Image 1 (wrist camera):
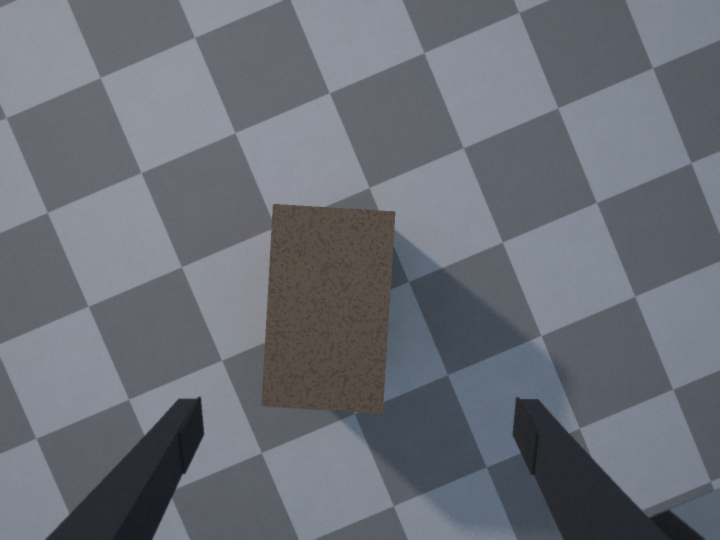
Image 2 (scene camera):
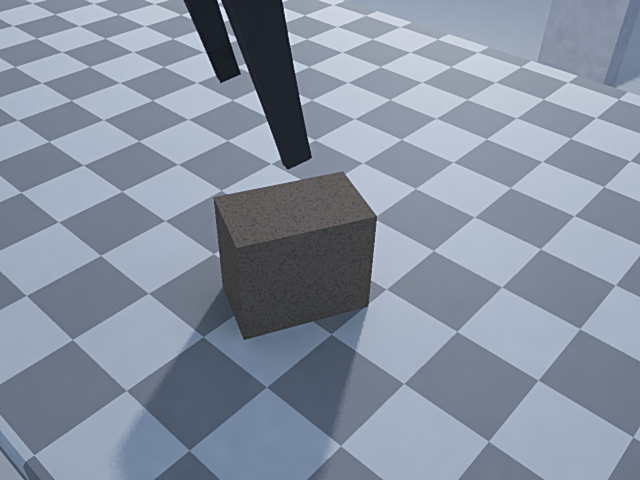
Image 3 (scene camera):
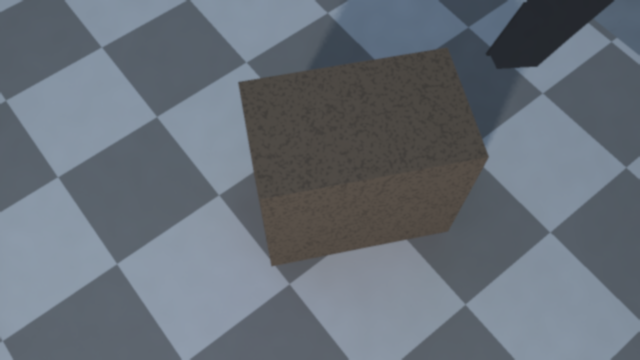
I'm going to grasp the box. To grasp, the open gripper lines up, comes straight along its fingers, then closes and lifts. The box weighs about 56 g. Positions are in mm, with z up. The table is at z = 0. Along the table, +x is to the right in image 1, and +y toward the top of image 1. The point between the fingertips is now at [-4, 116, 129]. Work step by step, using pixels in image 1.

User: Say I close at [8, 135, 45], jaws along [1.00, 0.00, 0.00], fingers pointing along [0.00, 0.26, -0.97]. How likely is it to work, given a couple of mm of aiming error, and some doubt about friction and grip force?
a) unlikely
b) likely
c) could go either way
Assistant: Open fingertips: [291, 308] and [485, 309]
Their height above the table: 45 mm
Way in: a finger hits the box at [284, 343].
Answer: a
